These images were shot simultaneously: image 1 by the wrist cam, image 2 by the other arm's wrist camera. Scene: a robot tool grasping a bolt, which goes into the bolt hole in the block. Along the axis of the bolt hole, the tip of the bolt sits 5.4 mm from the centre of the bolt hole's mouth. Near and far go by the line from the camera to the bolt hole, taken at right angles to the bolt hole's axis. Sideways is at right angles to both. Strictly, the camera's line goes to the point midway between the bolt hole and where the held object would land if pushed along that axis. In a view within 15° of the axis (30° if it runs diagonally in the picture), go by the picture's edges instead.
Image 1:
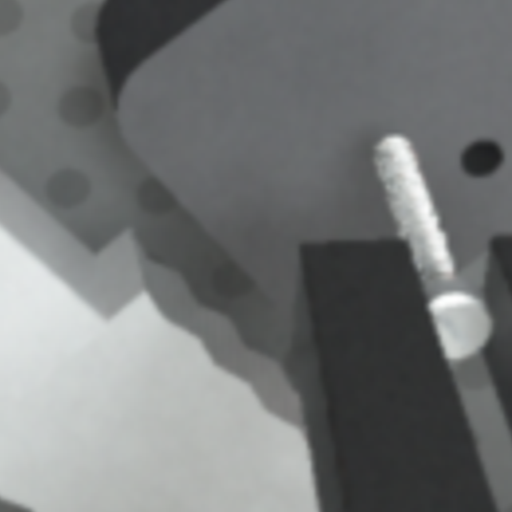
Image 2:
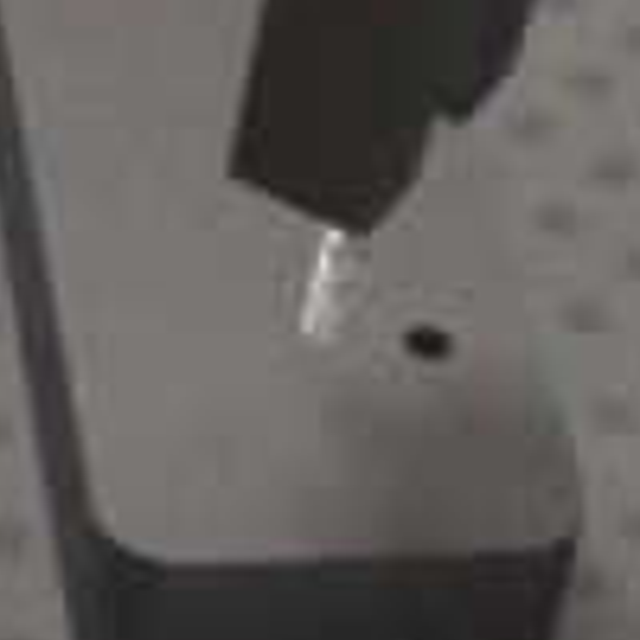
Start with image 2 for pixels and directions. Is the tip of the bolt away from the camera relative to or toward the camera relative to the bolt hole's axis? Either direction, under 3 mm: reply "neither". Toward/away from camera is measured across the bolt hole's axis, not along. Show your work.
Image 2: leading end at (323, 328), bolt hole at (427, 343)
Image 1: leading end at (392, 152), bolt hole at (481, 158)
Let g be the gap along the axis, d the offset away from image 2's camera, and s the offset to the right in image 2
s ≈ -7.1 mm
In image 2 it looks -0.1 mm out along the axis: 0.78 g + 0.63 d + 0.01 s = -0.1
In image 1 it looks -5.8 mm across the axis (right is positive): 0.99 d - 0.12 s = -5.8
Solving: g = 5.4 mm, d = -6.7 mm
So: Toward

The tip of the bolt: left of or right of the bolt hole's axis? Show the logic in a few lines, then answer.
Leading end at (323, 328), bolt hole at (427, 343)
Gap along the axis ≈ 5.4 mm
Pushed straight in, it lands at (313, 389)
Its miss has a component of 104.3 px left
Scale that way ≈ 14.6 px/mm
Offset = 104.3 / 14.6 = 7.1 mm
So: Left

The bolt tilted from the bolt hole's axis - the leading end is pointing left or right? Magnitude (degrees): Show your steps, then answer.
Leading end at (323, 328)
10 mm back along its center line: (354, 218)
If it were straight, that would be at (343, 209)
The difference has a component of 12.7 px right
At about 15.39 px/mm, that's 12.7 / 15.39 = 0.8 mm
Its tail end leans asin(0.8 / 10) = 5° that way, so its leading end points left
So: Left, 5 deg

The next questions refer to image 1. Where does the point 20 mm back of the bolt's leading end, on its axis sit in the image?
(448, 315)

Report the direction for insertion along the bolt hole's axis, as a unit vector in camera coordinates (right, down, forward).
[-0.04, -0.43, 0.90]

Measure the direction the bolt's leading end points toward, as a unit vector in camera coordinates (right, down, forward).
[-0.01, -0.52, 0.85]

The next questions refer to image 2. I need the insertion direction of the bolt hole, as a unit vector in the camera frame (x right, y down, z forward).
[-0.01, 0.65, 0.76]

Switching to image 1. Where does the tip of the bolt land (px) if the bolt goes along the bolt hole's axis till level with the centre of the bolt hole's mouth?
(377, 119)

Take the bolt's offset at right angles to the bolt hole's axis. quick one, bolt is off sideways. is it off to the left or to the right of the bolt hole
to the left

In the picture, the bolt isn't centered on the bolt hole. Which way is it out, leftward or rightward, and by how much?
Leftward, 6.0 mm

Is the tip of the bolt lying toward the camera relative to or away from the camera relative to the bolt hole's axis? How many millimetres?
Toward, 7.7 mm
